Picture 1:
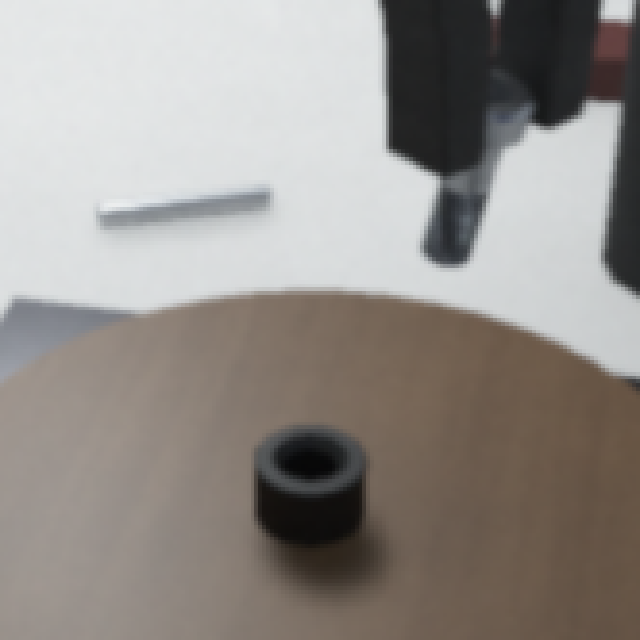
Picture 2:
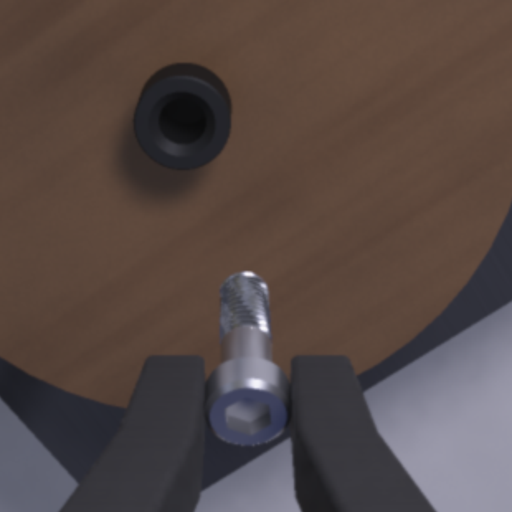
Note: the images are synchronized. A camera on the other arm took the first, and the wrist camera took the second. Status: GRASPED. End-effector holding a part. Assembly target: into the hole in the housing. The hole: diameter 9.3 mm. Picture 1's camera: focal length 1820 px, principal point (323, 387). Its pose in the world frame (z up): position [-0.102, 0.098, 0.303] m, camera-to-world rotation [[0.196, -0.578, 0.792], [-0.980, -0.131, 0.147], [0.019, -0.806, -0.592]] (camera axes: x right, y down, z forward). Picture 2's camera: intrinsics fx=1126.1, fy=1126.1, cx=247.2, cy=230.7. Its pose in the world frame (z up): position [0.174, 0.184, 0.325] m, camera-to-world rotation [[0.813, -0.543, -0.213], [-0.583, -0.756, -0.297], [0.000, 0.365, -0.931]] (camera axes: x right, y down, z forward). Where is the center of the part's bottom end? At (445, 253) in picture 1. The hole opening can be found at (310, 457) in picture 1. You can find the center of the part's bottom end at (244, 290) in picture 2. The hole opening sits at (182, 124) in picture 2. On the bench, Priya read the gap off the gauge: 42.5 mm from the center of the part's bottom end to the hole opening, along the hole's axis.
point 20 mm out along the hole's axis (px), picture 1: (312, 359)
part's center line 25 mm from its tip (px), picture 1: (484, 119)
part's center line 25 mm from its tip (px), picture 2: (247, 393)
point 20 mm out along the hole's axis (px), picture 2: (175, 155)
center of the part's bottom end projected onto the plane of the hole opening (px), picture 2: (244, 201)
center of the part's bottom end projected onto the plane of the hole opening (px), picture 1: (429, 472)

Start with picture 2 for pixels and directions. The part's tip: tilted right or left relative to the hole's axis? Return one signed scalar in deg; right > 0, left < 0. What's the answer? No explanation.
-2.4

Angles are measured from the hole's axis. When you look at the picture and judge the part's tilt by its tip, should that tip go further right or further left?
The tip should go further right.

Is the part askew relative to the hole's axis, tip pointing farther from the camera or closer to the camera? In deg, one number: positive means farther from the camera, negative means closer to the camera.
-11.6

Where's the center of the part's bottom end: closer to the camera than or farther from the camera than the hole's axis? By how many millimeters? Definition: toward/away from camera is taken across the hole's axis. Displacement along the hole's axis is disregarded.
farther, 15 mm

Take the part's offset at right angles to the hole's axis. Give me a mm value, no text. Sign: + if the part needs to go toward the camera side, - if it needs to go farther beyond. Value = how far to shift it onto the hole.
15

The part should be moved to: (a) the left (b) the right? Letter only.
a
